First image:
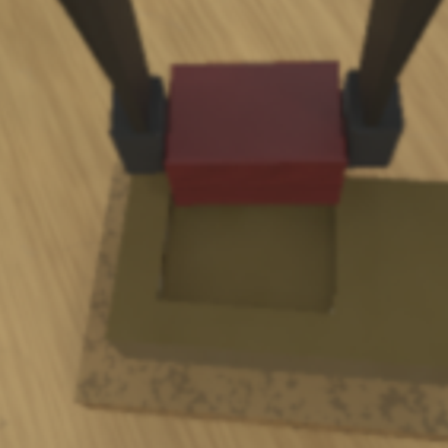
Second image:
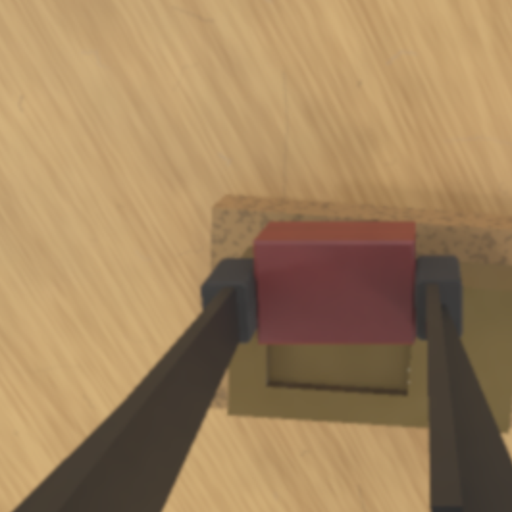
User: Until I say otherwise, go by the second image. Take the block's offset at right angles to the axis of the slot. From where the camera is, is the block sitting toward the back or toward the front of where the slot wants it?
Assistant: front
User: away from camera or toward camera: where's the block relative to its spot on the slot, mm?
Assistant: toward camera, 19.9 mm
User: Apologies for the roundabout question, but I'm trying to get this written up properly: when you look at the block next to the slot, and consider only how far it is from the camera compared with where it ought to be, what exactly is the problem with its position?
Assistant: It's too close to the camera
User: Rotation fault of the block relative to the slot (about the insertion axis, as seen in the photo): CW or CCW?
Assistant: CCW
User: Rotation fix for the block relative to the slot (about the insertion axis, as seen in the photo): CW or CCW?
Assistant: CW
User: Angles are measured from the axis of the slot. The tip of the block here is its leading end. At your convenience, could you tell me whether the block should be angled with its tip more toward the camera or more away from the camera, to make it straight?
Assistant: Toward
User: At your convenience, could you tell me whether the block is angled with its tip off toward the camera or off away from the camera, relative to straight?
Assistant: Away
